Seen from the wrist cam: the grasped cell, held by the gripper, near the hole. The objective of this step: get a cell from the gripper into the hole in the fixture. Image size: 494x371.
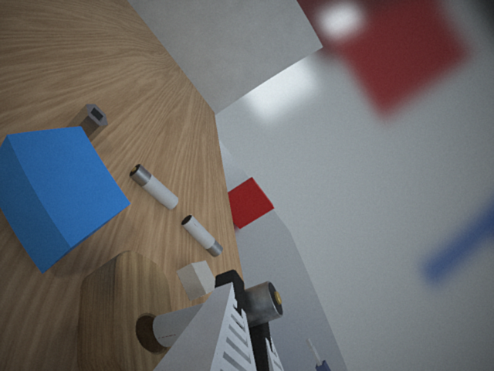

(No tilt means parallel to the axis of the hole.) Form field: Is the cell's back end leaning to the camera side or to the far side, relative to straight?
The back end leans 6° to the far side.

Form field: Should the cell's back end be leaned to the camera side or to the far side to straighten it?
The back end should be leaned 6° to the camera side.

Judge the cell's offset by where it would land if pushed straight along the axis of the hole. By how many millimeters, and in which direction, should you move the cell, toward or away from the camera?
4.3 mm toward the camera

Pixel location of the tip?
(163, 331)

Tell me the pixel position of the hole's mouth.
(152, 333)

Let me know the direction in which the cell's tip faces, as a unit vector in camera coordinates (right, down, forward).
[-0.90, 0.41, 0.13]

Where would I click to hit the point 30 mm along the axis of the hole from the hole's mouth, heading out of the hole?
(208, 311)

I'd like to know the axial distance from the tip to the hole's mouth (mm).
2.3 mm

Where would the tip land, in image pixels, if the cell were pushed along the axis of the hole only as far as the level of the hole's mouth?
(159, 332)

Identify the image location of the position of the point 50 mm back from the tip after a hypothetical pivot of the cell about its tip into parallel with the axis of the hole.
(266, 286)
